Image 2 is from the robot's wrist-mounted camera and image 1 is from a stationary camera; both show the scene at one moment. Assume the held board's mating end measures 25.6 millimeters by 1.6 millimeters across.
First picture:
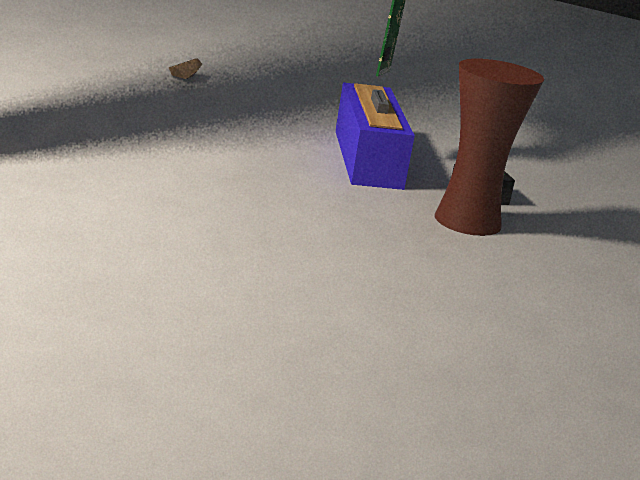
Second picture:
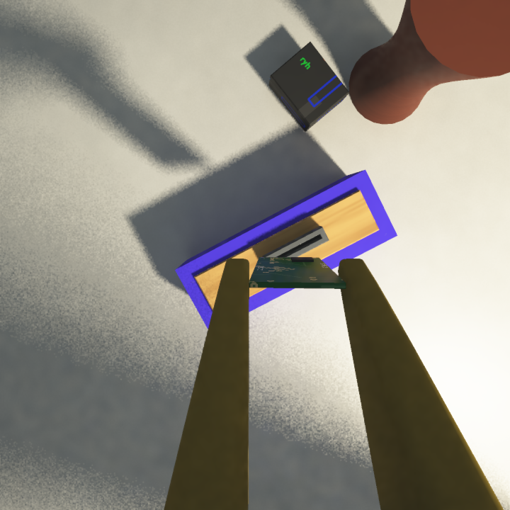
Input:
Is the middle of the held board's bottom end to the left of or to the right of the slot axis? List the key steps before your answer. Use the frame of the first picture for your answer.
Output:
Tip at [382, 73], slot at [380, 96]
Gap along the axis ≈ 14.4 mm
Pushed straight in, it lands at [379, 94]
Its miss has a component of 1.8 px to the left
Scale that way ≈ 1.46 px/mm
Offset = 1.8 / 1.46 = 1.2 mm
Answer: left
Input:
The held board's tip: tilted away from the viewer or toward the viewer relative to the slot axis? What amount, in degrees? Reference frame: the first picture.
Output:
toward, 3°
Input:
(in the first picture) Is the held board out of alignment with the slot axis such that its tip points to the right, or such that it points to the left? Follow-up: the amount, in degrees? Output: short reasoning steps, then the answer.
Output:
Tip at [382, 73]
30 mm back along its center line: [392, 30]
If it were straight, that would be at [390, 30]
The difference has a component of 2.0 px to the right
At about 1.49 px/mm, that's 2.0 / 1.49 = 1.3 mm
Its back end leans asin(1.3 / 30) = 2° that way, so its tip points to the left
Answer: left, 2°
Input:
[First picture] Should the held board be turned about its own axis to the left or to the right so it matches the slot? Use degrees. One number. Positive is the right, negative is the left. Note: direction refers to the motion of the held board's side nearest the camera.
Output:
28
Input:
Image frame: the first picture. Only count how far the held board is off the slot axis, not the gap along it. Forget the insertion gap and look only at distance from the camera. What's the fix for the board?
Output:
Move it toward the camera.
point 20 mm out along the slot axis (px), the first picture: [385, 68]
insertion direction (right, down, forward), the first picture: [-0.14, 0.90, 0.42]
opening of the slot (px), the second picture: [296, 249]
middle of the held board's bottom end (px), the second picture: [288, 258]
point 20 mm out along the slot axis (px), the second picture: [301, 254]
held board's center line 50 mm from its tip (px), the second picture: [293, 275]
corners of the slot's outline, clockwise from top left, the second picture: [270, 260], [320, 234], [322, 238], [272, 264]
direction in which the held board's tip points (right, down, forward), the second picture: [0.06, -0.09, 0.99]
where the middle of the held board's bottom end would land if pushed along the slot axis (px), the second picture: [285, 254]
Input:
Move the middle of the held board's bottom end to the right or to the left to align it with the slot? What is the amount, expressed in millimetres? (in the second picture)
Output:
right, 4.7 mm
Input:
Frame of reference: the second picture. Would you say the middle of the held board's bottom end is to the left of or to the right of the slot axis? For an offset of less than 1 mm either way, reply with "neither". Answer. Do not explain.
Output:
left
